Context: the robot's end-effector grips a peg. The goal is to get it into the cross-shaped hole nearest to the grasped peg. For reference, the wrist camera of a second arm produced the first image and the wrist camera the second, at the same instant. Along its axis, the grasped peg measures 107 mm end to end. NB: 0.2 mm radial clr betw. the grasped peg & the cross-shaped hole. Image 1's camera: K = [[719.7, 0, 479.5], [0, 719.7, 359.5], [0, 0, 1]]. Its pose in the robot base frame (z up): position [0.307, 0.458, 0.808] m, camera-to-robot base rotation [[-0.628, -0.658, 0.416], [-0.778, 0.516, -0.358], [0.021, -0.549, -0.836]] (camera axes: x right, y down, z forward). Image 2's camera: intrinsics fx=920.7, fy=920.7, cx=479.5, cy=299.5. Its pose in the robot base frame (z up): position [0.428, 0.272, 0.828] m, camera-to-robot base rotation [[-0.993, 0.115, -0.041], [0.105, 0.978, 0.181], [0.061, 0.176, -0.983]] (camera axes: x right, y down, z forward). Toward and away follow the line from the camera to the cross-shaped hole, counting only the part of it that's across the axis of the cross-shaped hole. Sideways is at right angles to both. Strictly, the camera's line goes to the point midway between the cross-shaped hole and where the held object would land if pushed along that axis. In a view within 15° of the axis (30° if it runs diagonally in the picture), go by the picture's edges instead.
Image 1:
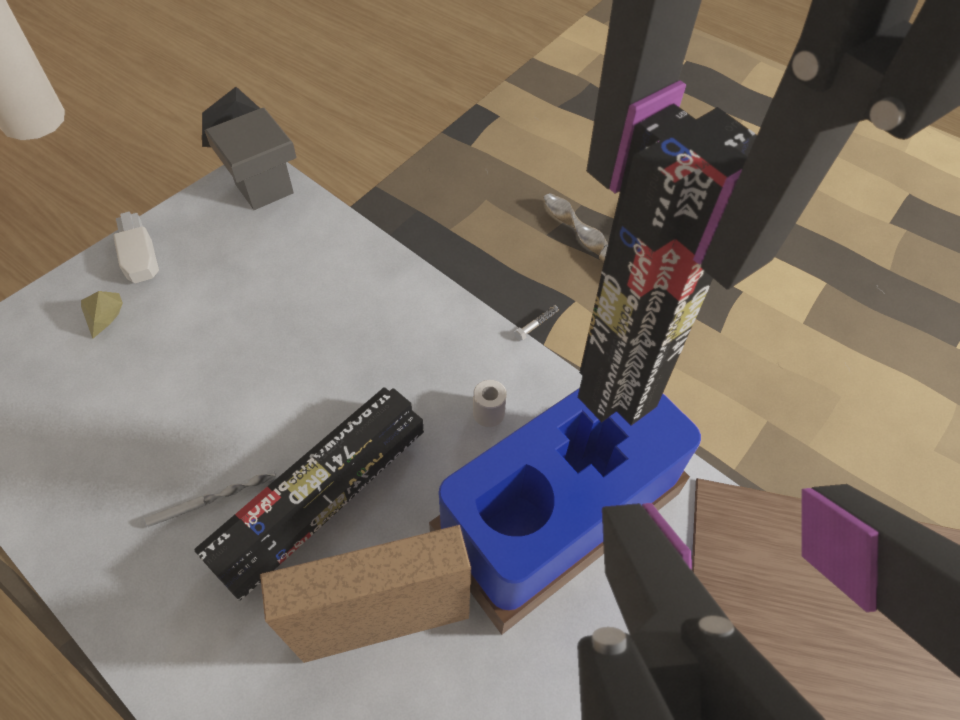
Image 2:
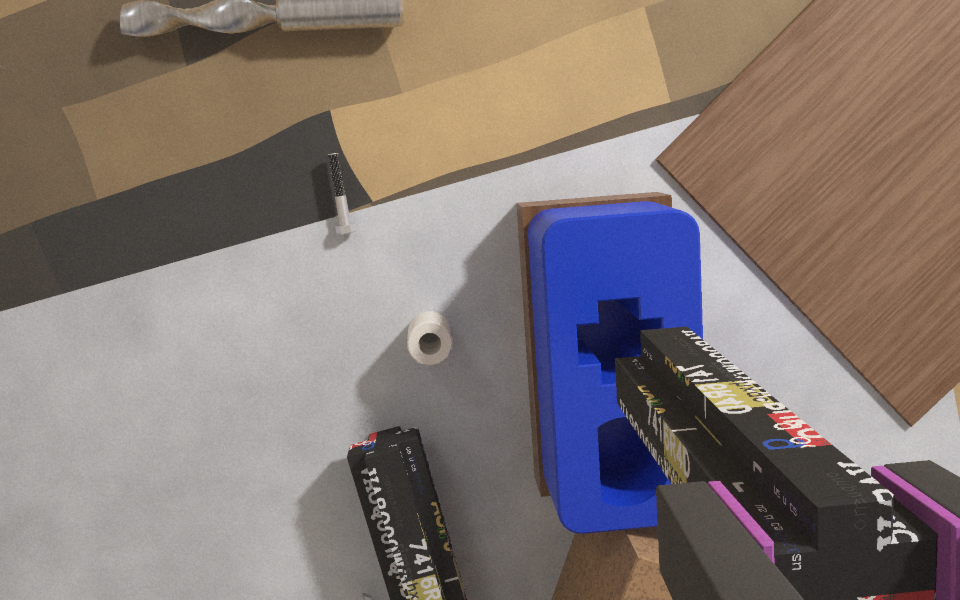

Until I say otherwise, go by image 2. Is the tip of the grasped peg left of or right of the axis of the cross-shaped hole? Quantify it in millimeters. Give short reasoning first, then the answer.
Leading end at (664, 375), cross-shaped hole at (620, 342)
Gap along the axis ≈ 42.8 mm
Pushed straight in, it lands at (628, 339)
Its miss has a component of 8.0 px right
Scale that way ≈ 3.23 px/mm
Offset = 8.0 / 3.23 = 2.5 mm
Answer: right, 2.5 mm

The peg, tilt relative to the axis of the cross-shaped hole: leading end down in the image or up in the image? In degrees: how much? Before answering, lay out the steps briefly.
Leading end at (664, 375)
50 mm back along its center line: (727, 444)
If it were straight, that would be at (726, 437)
The difference has a component of 6.6 px down in the image
At about 4.62 px/mm, that's 6.6 / 4.62 = 1.4 mm
Its tail end leans asin(1.4 / 50) = 2° that way, so its leading end points up in the image
Answer: up, 2°

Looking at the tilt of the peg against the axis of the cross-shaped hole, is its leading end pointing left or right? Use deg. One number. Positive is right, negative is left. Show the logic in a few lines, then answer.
Leading end at (664, 375)
50 mm back along its center line: (727, 444)
If it were straight, that would be at (726, 437)
The difference has a component of 1.1 px right
At about 4.73 px/mm, that's 1.1 / 4.73 = 0.2 mm
Its tail end leans asin(0.2 / 50) = 0° that way
Answer: 0

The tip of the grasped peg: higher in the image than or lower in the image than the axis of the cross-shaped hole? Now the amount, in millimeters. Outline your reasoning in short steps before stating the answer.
Leading end at (664, 375), cross-shaped hole at (620, 342)
Gap along the axis ≈ 42.8 mm
Pushed straight in, it lands at (628, 339)
Its miss has a component of 2.1 px up in the image
Scale that way ≈ 3.19 px/mm
Offset = 2.1 / 3.19 = 0.7 mm
Answer: higher, 0.7 mm
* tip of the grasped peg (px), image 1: (617, 390)
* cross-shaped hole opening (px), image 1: (592, 442)
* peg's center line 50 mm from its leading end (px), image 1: (645, 302)
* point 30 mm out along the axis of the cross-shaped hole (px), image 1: (605, 404)
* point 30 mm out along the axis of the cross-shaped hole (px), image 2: (643, 366)
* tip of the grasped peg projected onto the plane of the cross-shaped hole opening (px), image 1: (597, 446)

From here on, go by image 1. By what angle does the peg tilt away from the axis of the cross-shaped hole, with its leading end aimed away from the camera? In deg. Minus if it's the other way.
+1
